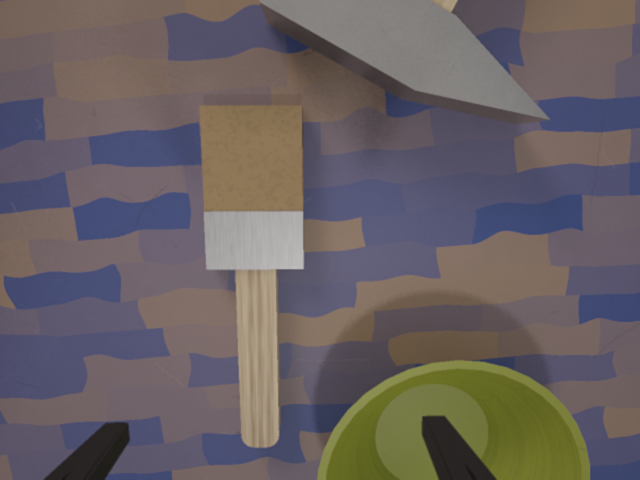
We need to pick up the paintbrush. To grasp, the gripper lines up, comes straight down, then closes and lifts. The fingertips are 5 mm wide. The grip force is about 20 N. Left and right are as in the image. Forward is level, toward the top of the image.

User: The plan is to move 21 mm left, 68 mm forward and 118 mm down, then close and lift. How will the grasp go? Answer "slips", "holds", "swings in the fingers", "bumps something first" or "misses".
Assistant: holds

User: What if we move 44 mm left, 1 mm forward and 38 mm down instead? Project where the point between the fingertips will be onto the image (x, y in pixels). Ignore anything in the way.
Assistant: [139, 354]

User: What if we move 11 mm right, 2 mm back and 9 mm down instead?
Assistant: [326, 413]
